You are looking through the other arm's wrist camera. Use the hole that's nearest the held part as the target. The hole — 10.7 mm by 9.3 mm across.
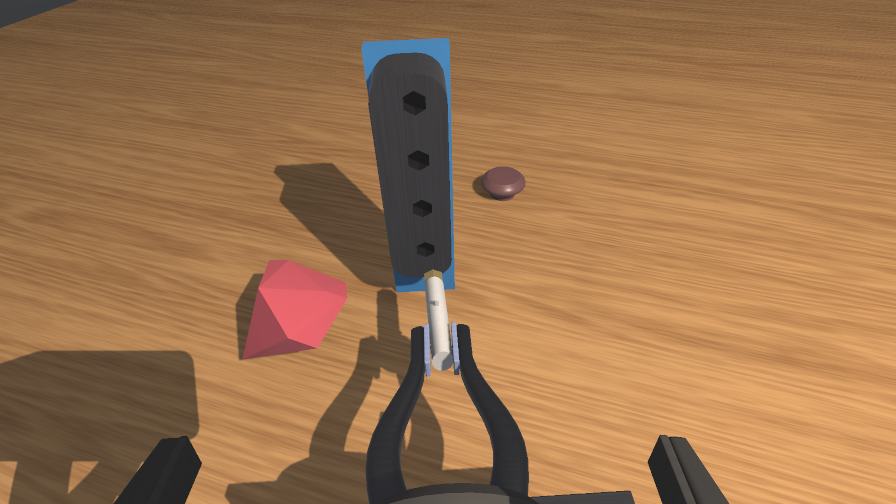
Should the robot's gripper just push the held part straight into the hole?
No. Swing the held part's back end 3.1° left, pivoting on its tip. Move the held part 3.4 mm left and 1.3 mm toward the camera. Then slide it straight in.
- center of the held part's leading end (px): [433, 275]
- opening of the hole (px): [425, 249]
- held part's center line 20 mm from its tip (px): [436, 307]
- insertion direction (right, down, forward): [-0.05, -0.68, 0.73]
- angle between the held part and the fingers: 6.7°
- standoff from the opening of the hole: 17.8 mm
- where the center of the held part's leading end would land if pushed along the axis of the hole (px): [432, 251]
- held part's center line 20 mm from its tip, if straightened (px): [434, 306]
